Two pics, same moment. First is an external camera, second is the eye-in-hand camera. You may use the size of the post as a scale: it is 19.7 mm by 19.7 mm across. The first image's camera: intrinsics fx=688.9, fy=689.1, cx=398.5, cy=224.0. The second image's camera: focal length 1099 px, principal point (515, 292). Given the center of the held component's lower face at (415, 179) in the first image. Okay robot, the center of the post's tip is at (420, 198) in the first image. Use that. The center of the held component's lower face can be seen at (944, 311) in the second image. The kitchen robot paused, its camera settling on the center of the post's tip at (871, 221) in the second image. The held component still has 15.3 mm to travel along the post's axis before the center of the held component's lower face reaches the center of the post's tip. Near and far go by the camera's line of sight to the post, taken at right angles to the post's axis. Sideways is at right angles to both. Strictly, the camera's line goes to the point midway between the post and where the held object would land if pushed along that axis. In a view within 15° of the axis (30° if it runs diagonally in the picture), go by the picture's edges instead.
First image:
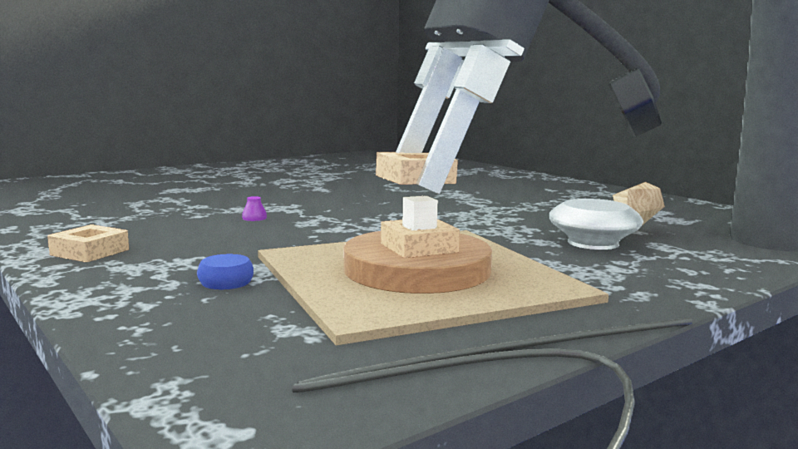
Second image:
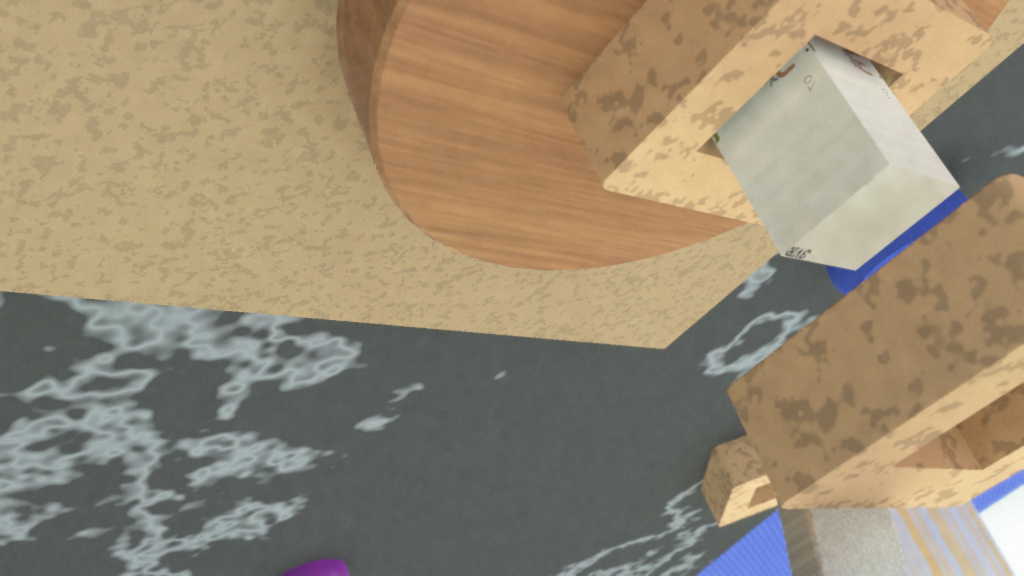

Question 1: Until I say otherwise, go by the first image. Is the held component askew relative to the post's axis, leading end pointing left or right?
left
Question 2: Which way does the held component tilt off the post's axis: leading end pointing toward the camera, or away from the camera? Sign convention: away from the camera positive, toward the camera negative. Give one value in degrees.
-2
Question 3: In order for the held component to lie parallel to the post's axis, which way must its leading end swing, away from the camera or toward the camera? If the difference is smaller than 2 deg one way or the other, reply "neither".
neither
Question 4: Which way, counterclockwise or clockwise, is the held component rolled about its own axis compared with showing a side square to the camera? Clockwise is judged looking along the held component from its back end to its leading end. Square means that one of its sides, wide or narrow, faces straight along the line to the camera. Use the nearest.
counterclockwise
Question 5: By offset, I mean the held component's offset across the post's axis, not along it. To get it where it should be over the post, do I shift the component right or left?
right
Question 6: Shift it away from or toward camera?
Away
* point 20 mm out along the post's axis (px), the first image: (420, 172)
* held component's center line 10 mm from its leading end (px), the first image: (416, 166)
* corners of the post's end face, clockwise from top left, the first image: (403, 197), (426, 195), (437, 200), (414, 202)
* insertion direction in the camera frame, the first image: [-0.01, 0.97, 0.23]
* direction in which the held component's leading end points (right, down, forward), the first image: [-0.05, 0.98, 0.20]
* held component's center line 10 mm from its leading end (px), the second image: (982, 373)
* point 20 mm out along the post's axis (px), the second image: (947, 338)
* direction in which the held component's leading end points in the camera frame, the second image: [-0.31, -0.80, 0.51]
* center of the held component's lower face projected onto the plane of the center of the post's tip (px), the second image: (887, 225)
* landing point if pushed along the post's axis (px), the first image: (414, 199)
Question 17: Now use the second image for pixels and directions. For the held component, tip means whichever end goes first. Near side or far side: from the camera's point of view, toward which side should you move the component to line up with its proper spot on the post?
Near side
